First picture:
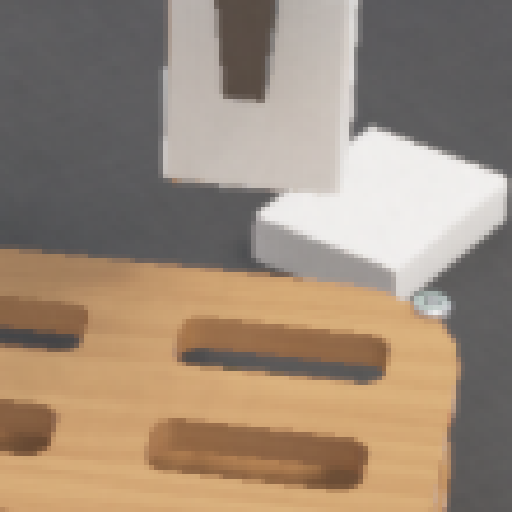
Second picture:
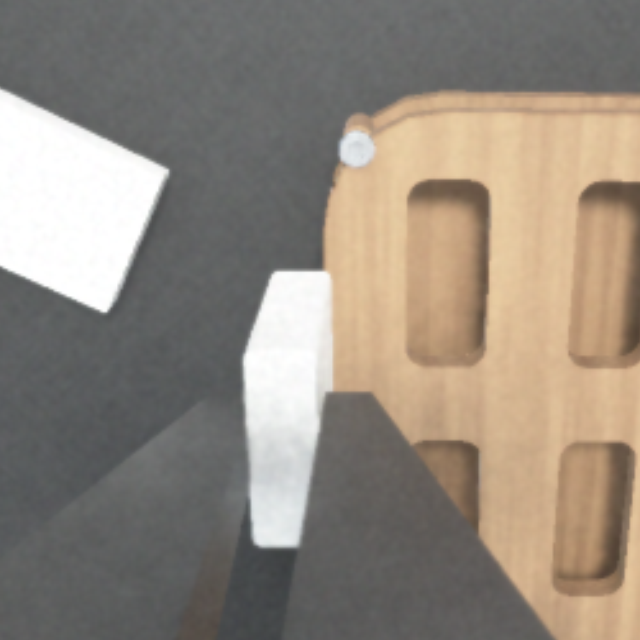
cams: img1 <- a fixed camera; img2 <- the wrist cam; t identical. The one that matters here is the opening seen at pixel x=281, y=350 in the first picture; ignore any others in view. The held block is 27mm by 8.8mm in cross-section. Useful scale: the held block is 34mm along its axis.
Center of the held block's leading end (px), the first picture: (254,173)
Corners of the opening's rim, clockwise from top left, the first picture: (182,314), (393,336), (383,387), (169,364)
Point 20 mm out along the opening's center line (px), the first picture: (287,234)
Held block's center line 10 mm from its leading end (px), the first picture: (257,115)
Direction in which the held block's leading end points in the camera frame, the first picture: [0.02, 0.80, 0.60]
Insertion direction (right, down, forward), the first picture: [0.02, 0.80, 0.60]
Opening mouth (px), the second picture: (447,276)
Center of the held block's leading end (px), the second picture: (303,356)
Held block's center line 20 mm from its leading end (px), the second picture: (292,409)
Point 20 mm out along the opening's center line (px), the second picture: (453,317)
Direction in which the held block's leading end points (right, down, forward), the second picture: [-0.02, -0.40, 0.92]
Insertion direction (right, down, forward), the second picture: [-0.02, -0.40, 0.92]
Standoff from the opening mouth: 16 mm
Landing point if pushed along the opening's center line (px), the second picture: (310,321)
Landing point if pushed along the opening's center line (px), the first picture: (250,264)
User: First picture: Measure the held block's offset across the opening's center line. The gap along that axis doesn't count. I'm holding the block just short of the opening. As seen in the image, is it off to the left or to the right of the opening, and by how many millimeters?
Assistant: To the left, 5 mm
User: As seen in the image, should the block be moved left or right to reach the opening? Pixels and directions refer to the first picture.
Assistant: Right
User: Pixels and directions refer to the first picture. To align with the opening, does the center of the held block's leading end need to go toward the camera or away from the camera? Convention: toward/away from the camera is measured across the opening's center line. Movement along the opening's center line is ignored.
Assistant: Toward
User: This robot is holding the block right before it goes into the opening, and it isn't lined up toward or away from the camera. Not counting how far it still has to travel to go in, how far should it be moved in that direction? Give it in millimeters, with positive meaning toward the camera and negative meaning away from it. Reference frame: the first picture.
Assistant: +23 mm
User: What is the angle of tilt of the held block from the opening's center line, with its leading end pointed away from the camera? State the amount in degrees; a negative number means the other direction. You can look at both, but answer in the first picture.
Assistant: 0
